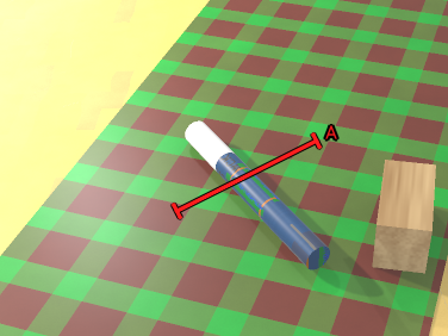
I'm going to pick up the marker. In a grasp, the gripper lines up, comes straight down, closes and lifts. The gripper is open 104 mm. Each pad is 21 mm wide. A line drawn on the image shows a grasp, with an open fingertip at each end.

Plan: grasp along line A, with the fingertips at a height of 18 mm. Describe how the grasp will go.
The fingers miss it, and close on air.
